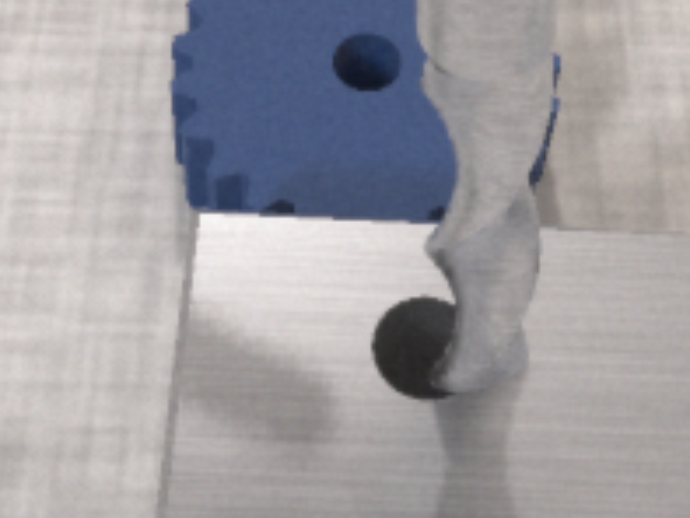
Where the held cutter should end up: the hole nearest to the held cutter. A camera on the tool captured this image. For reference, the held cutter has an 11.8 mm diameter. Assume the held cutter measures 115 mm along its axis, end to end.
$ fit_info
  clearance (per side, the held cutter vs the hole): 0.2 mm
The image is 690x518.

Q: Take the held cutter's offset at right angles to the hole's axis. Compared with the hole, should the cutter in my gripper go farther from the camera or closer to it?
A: It should go farther from the camera.

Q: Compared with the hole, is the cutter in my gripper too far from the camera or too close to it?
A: It's too close to the camera.

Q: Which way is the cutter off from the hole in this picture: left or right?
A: right

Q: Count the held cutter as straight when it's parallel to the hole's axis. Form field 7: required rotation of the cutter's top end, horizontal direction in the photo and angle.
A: Right, 5.3°

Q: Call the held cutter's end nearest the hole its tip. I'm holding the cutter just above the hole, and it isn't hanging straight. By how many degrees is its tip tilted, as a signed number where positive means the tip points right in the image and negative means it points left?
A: 5.3°
